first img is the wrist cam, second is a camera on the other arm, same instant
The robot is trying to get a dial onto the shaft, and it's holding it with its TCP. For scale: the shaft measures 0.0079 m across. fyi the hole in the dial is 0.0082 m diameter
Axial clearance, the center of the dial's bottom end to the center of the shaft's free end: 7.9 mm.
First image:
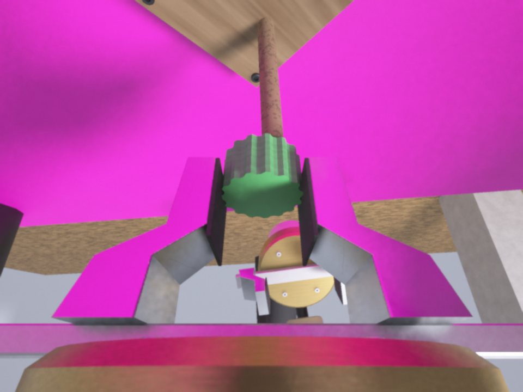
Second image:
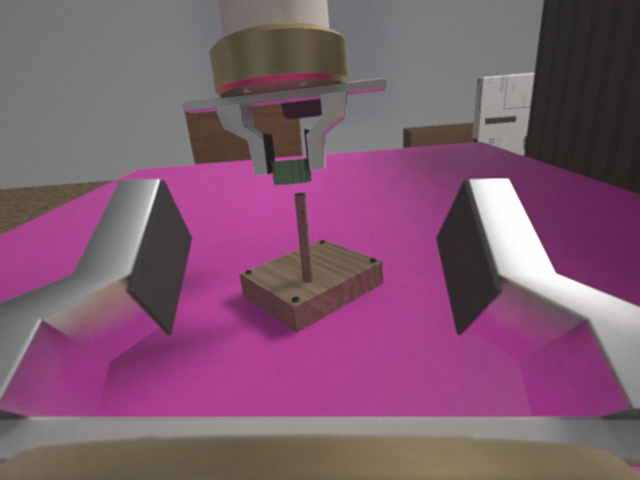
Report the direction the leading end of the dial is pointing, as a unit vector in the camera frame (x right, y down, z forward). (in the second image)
[0.09, 0.97, 0.22]
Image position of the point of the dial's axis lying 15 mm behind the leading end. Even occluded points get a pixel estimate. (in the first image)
[262, 197]
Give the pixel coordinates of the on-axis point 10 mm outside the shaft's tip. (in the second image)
[298, 179]
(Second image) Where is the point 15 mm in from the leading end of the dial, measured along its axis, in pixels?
[290, 160]
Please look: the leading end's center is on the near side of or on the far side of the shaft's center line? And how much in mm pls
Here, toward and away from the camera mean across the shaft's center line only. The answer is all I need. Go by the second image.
far side, 0.6 mm
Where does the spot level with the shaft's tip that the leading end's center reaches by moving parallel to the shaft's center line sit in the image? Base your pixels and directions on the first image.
[261, 142]
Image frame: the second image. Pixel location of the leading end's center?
[292, 182]
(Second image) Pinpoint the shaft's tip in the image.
[299, 193]
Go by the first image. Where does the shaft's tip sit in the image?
[272, 142]
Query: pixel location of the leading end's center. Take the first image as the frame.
[262, 161]
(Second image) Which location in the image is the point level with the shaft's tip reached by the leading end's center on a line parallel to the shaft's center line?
[293, 194]
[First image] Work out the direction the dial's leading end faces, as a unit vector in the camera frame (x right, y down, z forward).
[0.00, -0.83, 0.56]
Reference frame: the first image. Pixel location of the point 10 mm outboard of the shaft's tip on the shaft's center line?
[274, 166]
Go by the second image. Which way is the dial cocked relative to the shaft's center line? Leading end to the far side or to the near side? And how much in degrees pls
near side, 8.8°
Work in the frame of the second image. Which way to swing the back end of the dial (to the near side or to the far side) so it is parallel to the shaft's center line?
near side
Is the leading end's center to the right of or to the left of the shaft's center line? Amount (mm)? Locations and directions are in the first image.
left, 4.1 mm
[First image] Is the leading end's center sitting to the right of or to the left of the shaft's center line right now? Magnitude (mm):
left, 4.1 mm
